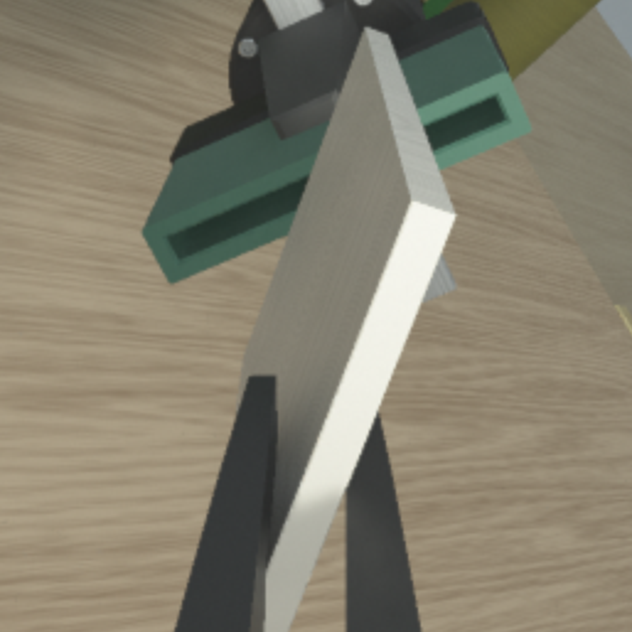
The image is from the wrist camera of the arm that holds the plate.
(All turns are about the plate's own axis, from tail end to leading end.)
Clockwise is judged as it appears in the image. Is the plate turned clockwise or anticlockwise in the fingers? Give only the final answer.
clockwise
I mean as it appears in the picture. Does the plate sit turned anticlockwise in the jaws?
no
